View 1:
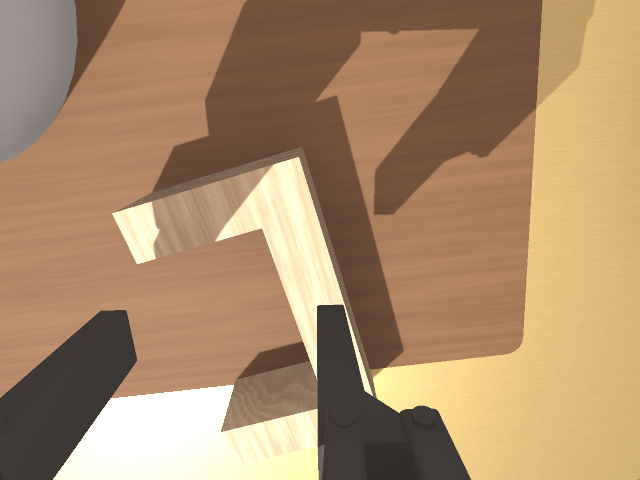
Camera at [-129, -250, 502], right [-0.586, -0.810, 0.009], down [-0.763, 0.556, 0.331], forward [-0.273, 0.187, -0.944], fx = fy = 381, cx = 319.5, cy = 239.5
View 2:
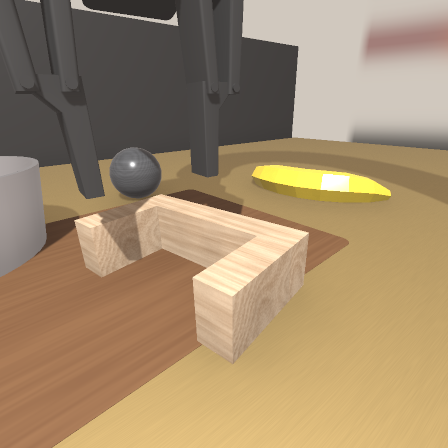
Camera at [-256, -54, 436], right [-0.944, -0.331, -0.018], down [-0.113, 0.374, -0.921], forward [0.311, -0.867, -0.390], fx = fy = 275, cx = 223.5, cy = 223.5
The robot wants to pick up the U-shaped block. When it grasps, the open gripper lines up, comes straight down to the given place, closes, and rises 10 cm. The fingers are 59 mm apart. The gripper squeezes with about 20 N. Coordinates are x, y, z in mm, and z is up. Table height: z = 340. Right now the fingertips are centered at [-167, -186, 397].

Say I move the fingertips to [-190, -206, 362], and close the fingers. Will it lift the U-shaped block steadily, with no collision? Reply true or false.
true
